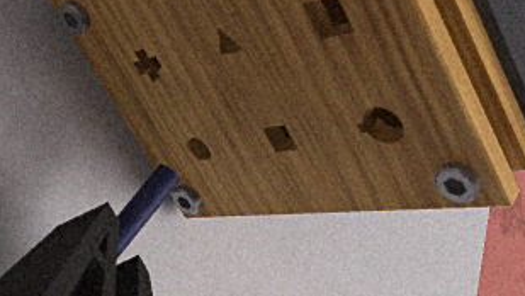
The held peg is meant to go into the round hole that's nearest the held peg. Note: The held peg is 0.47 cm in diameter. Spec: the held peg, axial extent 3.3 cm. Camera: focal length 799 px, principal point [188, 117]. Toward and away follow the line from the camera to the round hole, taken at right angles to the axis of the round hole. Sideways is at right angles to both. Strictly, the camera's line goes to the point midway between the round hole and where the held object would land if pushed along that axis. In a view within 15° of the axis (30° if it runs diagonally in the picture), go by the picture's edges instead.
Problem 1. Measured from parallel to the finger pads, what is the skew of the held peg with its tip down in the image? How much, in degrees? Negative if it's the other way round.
-15
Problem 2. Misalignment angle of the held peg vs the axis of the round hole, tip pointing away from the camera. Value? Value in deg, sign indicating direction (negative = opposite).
-17
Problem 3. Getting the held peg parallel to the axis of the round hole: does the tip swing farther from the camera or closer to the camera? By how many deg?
Farther, 17 degrees
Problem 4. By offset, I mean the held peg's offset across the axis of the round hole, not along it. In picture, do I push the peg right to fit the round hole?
Yes
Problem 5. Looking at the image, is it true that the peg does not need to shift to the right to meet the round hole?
No
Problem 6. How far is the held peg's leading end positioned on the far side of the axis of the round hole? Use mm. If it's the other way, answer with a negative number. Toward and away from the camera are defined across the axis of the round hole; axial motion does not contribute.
-0.1
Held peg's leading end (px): [170, 172]
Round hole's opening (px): [198, 149]
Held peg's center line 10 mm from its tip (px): [134, 215]
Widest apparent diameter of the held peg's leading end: 27 px
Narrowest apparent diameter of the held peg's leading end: 7 px
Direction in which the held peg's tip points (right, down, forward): [0.60, -0.72, 0.34]
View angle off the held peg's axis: 74 degrees
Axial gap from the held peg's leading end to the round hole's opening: 7.9 mm
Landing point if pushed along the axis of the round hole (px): [195, 146]
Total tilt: 18 degrees
